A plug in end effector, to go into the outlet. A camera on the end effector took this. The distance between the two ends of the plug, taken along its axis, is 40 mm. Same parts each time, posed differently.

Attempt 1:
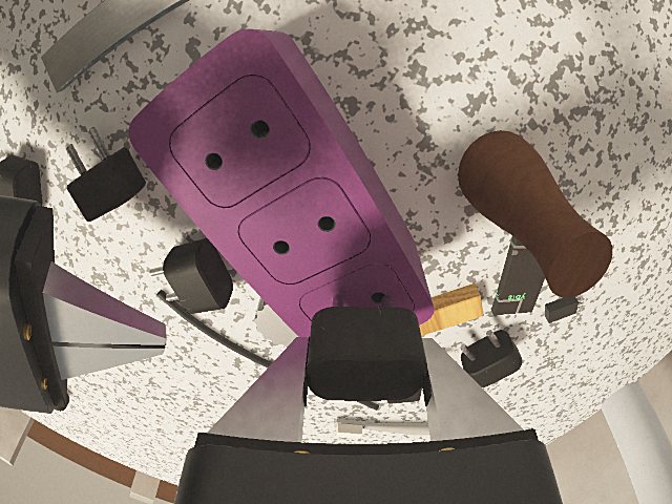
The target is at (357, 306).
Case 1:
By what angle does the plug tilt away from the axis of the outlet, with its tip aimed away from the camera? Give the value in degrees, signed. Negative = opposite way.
0
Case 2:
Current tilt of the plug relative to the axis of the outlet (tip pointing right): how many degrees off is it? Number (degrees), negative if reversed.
0
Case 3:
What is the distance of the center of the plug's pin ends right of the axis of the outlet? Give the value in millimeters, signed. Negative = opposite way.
+2
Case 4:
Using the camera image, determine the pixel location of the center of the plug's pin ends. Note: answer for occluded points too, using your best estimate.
(362, 298)
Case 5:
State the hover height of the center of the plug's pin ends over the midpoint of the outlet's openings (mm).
0

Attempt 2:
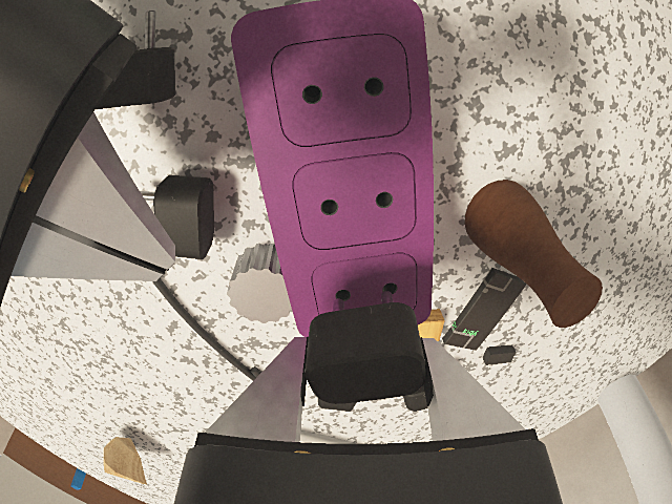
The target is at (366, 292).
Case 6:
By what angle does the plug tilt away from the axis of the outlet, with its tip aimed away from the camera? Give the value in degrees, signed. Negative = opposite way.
-2
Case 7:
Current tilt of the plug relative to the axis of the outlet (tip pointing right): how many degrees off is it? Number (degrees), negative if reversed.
+4
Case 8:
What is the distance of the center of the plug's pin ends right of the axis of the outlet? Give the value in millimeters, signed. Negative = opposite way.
-2
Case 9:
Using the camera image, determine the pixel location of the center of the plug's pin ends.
(362, 298)
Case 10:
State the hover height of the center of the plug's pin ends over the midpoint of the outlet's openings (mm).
3

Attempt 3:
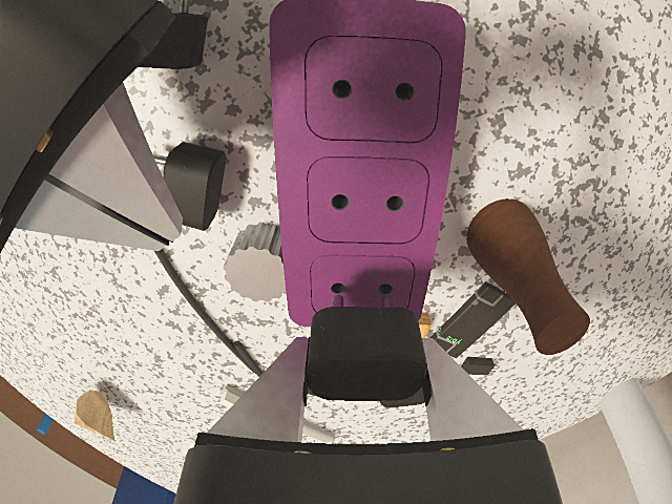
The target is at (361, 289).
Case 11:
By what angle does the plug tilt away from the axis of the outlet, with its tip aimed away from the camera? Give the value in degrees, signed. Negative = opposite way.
0
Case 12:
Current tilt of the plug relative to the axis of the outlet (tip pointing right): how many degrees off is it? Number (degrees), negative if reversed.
0
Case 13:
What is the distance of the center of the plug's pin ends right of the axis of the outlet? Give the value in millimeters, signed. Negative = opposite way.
0
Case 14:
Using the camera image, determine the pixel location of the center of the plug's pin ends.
(362, 298)
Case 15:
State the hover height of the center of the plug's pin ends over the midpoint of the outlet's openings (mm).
6

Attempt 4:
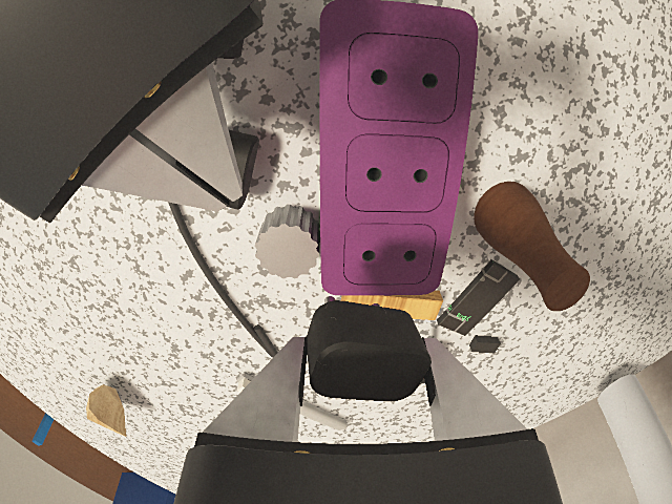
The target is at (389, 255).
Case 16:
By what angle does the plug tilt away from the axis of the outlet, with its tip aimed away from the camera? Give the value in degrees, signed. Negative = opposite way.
+4
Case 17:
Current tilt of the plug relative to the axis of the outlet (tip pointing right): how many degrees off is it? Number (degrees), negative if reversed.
-7
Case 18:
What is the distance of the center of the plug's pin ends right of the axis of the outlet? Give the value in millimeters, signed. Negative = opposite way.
-19
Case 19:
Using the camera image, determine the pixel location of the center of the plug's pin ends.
(352, 303)
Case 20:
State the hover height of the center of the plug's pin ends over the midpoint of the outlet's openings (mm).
26

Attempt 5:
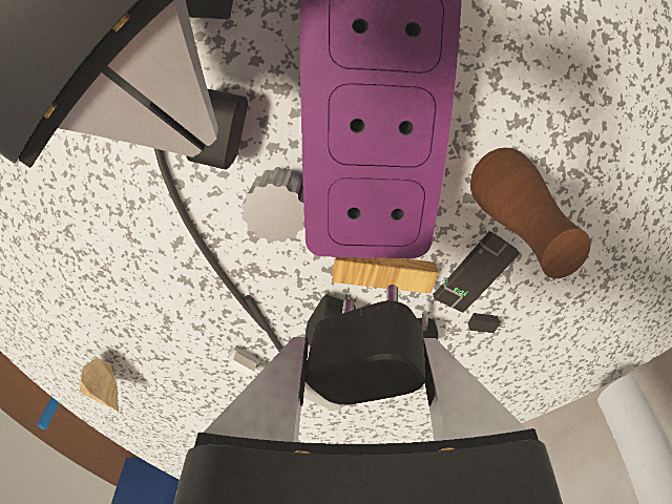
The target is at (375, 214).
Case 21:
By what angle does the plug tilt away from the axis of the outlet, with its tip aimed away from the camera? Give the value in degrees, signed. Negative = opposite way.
-4
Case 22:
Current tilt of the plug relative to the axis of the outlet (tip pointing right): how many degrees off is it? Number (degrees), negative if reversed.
+6
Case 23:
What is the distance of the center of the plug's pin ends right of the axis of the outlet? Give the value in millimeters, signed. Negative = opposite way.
-6
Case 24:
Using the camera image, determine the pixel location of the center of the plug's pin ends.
(370, 295)
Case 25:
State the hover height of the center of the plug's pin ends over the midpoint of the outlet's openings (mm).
31

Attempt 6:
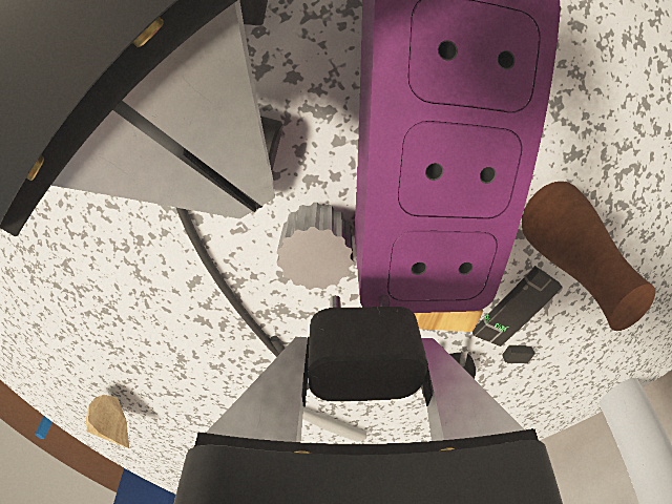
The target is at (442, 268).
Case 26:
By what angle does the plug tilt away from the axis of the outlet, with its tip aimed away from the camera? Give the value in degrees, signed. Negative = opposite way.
0
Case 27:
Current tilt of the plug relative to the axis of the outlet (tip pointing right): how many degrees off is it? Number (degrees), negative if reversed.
-1
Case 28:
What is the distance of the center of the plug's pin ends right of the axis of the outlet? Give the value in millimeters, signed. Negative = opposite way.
-34
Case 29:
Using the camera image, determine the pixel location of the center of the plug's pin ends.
(359, 298)
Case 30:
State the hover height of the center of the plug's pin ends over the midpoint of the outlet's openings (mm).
0

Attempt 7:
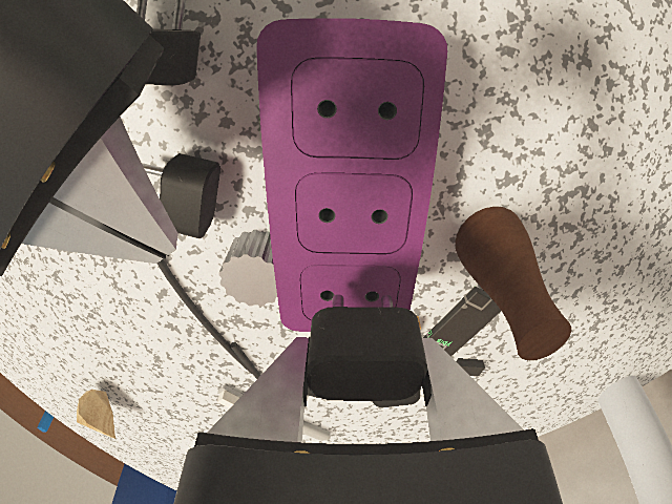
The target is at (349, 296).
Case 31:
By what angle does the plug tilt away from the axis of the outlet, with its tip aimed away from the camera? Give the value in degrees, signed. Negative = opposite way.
0
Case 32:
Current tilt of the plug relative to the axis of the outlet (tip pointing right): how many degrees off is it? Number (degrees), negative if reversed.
0
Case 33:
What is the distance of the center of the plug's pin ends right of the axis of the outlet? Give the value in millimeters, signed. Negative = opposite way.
+5
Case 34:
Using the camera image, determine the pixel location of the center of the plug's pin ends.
(362, 298)
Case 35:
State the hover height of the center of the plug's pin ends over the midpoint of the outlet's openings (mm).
9
